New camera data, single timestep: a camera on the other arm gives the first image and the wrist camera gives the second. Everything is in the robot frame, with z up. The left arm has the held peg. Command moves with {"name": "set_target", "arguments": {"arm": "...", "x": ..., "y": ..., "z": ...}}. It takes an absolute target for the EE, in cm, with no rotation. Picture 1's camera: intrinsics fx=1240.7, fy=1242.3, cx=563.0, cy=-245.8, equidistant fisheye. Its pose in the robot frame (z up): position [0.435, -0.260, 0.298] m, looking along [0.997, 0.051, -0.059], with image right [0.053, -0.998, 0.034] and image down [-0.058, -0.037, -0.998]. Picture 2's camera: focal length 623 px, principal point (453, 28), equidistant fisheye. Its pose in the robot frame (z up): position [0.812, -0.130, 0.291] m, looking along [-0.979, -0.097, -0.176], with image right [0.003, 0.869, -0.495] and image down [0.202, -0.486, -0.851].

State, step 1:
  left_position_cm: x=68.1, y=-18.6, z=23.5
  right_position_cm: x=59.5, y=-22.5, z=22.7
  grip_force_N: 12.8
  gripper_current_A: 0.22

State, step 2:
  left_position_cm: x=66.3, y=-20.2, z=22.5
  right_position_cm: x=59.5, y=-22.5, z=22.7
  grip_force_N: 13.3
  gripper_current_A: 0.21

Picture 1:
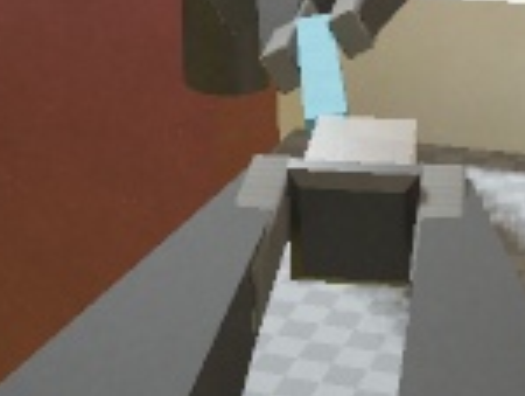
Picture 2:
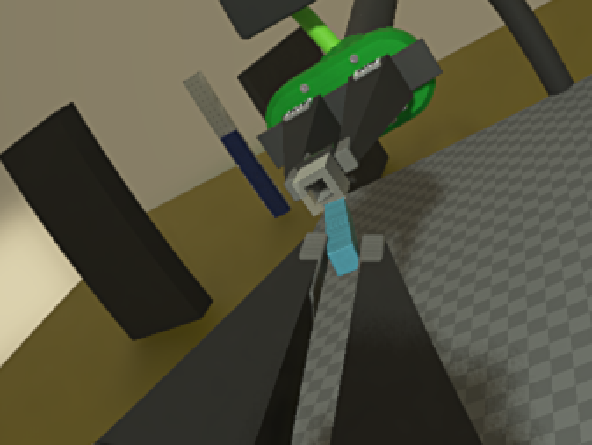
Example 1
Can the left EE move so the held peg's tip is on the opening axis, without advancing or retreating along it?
{"name": "set_target", "arguments": {"arm": "left", "x": 66.4, "y": -21.0, "z": 22.9}}
